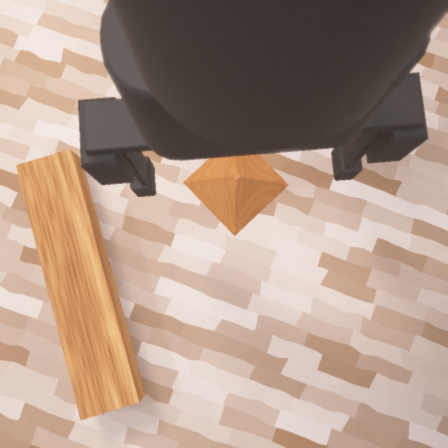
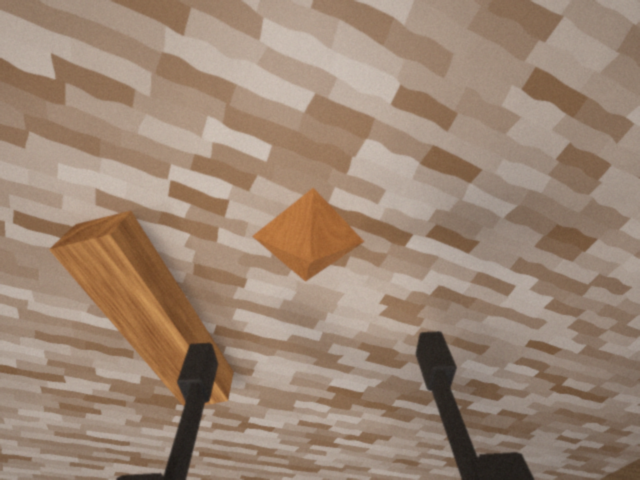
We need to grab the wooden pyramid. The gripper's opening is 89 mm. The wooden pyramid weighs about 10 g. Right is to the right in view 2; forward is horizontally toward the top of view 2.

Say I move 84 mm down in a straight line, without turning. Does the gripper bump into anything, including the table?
Yes
